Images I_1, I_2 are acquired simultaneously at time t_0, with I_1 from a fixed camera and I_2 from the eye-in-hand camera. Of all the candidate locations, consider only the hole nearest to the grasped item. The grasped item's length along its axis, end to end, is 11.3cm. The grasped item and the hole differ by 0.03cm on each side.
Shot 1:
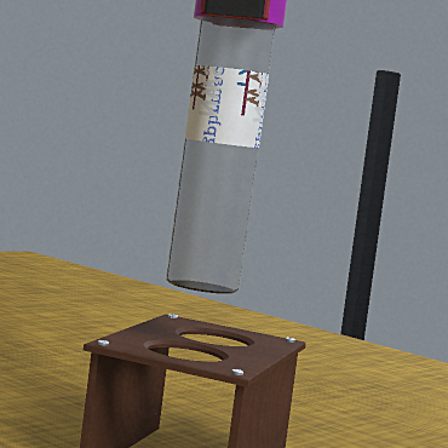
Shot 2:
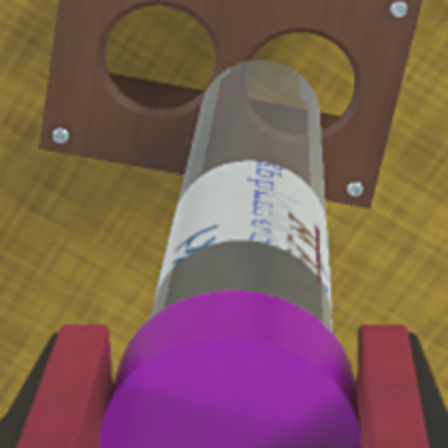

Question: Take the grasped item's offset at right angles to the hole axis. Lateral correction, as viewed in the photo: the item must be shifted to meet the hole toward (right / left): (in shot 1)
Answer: Left
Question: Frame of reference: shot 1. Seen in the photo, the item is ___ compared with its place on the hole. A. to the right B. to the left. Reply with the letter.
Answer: A
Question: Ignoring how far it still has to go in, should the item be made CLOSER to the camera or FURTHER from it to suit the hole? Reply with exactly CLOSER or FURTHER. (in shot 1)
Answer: CLOSER
